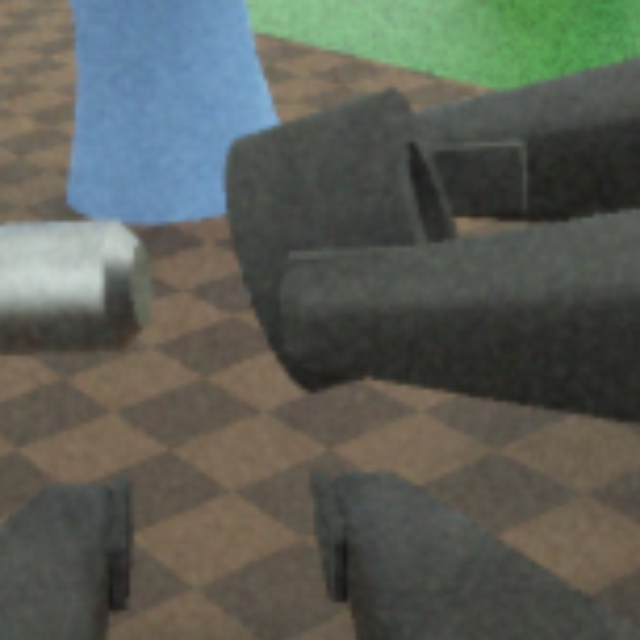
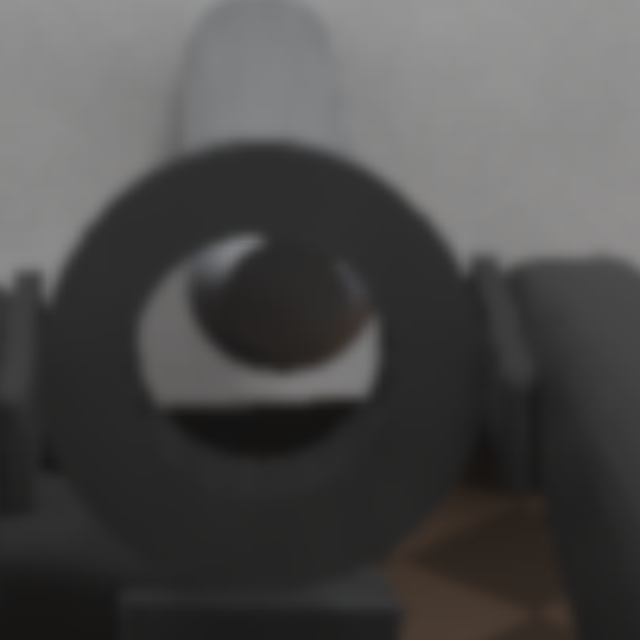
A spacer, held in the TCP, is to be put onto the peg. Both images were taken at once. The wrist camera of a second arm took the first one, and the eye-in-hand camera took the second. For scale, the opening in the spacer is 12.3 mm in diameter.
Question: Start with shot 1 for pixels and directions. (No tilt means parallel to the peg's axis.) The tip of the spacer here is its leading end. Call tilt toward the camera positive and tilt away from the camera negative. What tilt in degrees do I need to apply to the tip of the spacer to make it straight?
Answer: +6.5°

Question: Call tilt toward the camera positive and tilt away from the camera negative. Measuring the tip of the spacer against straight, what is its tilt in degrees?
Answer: -6.5°

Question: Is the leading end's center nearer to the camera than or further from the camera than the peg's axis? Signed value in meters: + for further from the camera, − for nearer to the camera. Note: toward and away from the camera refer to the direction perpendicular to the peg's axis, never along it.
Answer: -0.002

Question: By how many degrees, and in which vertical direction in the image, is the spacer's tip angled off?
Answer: 13.9° down

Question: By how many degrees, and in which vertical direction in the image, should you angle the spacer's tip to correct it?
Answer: 13.9° up

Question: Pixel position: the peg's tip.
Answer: (141, 284)

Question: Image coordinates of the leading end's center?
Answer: (275, 265)

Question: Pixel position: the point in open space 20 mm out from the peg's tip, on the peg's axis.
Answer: (384, 274)

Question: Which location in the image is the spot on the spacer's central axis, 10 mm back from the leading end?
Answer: (394, 229)

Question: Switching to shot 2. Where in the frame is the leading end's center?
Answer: (259, 340)

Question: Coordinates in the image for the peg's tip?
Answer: (284, 296)

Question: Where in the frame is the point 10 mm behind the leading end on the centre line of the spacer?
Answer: (261, 361)

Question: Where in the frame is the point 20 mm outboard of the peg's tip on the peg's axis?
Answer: (299, 436)

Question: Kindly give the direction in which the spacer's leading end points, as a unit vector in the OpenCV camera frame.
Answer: [-0.02, 0.04, 1.00]

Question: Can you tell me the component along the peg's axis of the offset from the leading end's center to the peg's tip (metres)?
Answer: 0.012 m

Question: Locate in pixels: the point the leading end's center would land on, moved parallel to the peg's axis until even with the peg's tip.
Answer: (253, 266)

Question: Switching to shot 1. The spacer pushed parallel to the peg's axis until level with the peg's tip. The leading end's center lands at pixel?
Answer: (134, 271)
